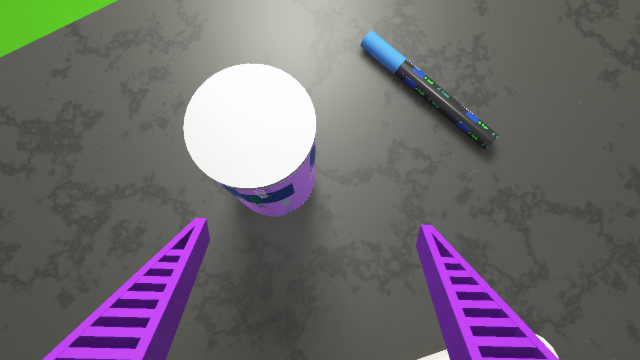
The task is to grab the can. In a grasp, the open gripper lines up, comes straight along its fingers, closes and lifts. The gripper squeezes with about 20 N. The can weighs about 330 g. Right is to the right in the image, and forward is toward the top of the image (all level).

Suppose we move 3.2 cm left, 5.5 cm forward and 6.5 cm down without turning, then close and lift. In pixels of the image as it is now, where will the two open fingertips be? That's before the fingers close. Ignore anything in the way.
(192, 152) and (335, 156)

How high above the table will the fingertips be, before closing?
6.7 cm

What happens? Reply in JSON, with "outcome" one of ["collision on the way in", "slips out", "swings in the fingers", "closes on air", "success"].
{"outcome": "success"}

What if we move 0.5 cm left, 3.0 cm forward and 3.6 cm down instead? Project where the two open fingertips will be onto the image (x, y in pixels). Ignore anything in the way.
(221, 180) and (388, 185)

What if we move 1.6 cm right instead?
(243, 229) and (452, 235)
